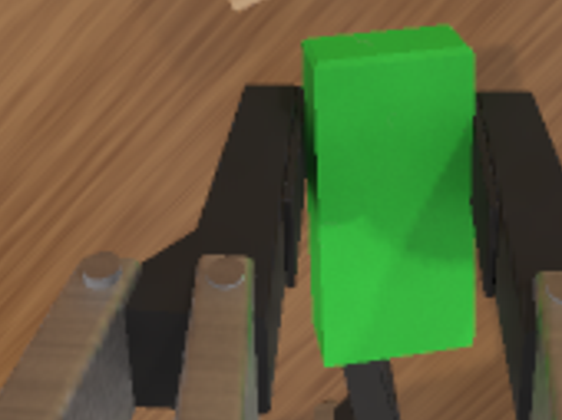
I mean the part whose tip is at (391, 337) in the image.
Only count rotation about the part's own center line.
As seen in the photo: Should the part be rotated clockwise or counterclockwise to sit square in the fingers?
Clockwise
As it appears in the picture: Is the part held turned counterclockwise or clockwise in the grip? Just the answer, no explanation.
Counterclockwise
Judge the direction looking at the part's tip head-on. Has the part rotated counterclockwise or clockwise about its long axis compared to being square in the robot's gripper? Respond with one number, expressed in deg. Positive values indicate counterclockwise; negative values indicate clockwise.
-14
